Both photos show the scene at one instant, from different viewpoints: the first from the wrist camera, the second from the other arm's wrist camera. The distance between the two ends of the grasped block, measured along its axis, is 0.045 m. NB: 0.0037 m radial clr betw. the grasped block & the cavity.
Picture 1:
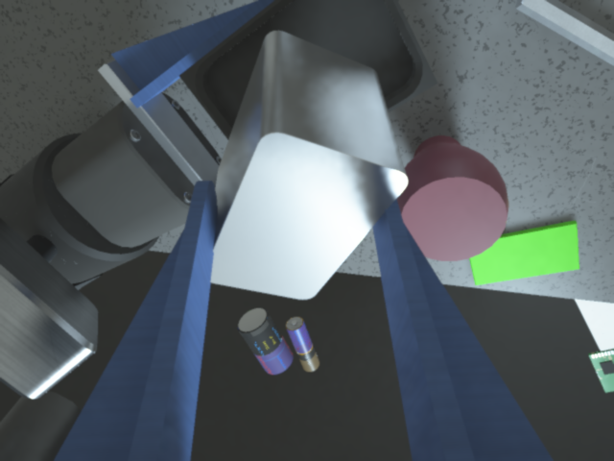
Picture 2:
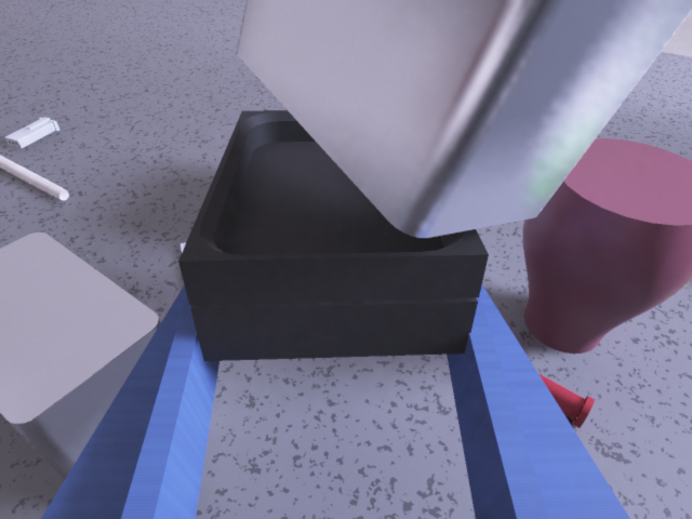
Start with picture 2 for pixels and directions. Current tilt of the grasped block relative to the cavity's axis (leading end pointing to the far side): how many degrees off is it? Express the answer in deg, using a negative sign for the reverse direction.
4

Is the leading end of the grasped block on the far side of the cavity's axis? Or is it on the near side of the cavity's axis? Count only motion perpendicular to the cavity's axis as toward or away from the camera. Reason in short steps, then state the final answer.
Picture 2: leading end at (380, 127), cavity at (331, 162)
Picture 1: leading end at (290, 130), cavity at (305, 79)
Let g be the gap along the axis, d the offset away from picture 2's camera, and s the offset to the right in picture 2
s ≈ 9.8 mm
In picture 2 it looks 6.4 mm out along the axis: 0.91 g + 0.41 d - 0.02 s = 6.4
In picture 1 it looks 16.6 mm out along the axis: 0.21 g - 0.76 d + 0.62 s = 16.6
Solving: g = 12.0 mm, d = -10.5 mm
Answer: Near side

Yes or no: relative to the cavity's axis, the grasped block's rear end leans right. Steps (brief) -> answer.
Leading end at (380, 127)
20 mm back along its center line: (426, 17)
If it were straight, that would be at (386, 7)
The difference has a component of 40.7 px right
At about 6.16 px/mm, that's 40.7 / 6.16 = 6.6 mm
Its rear end leans asin(6.6 / 20) = 19° that way, so its leading end points left
Answer: Yes

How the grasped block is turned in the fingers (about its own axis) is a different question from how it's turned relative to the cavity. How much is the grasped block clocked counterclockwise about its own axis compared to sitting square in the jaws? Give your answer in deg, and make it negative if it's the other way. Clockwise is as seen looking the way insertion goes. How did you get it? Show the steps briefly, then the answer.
Across its leading end, its midline runs from (304, 57) to (486, 227)
Square in the fingers, that would run from (262, 55) to (516, 211)
So it's rolled about 23° clockwise
Answer: -23

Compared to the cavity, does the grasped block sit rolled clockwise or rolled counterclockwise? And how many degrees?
33° counterclockwise
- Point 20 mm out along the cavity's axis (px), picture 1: (300, 93)
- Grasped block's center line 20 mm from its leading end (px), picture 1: (291, 171)
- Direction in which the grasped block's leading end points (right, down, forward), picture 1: [-0.04, -0.77, 0.64]
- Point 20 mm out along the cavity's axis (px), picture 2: (330, 68)
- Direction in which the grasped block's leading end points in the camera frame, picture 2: [-0.33, 0.72, 0.61]
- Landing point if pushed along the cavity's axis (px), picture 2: (377, 185)
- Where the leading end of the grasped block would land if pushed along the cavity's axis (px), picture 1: (294, 119)

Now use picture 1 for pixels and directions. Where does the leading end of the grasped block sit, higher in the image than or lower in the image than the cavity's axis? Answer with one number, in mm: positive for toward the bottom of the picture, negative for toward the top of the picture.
13.8

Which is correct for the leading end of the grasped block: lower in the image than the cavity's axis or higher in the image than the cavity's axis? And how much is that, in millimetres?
13.8 mm lower
